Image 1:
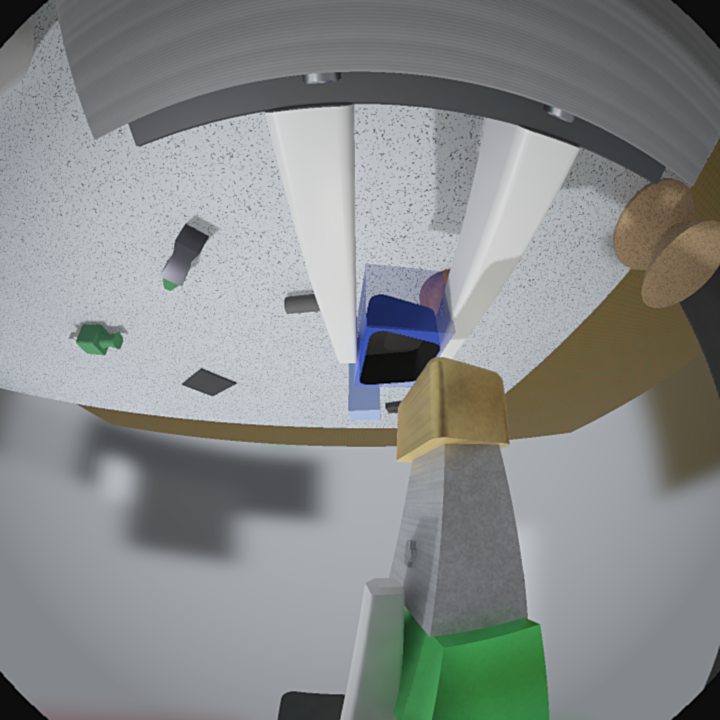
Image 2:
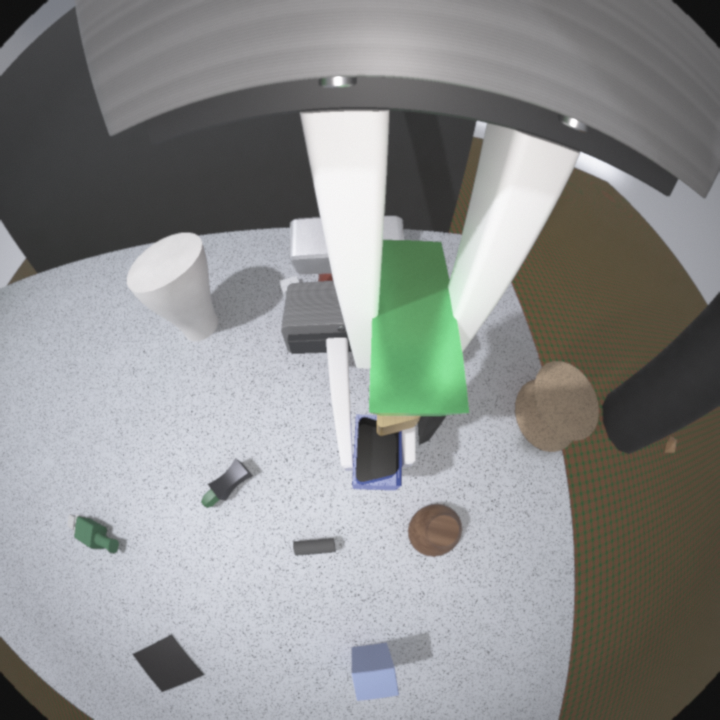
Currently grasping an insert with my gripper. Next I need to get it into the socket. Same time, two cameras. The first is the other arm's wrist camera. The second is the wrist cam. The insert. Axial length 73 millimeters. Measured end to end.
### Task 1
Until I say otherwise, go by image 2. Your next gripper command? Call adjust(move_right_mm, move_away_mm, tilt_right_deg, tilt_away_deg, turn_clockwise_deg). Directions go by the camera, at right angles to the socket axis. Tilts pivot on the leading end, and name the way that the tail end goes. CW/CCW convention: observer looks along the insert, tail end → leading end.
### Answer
adjust(-2.1, -19.8, 3, 3, 0)
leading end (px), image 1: (448, 388)
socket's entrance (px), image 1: (398, 363)
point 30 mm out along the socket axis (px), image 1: (402, 459)
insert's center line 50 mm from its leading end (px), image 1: (444, 602)
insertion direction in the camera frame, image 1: [0.00, -0.88, 0.48]
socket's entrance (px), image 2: (378, 449)
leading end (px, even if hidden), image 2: (397, 404)
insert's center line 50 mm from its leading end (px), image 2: (407, 351)
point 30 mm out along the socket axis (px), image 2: (383, 432)
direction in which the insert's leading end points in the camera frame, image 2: [0.05, 0.48, 0.87]
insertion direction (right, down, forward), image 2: [-0.01, 0.51, 0.86]
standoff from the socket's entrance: 16 mm
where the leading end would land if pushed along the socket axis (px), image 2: (393, 415)
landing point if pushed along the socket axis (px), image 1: (440, 332)
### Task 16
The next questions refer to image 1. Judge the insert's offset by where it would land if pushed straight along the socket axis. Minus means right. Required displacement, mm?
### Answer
13 mm
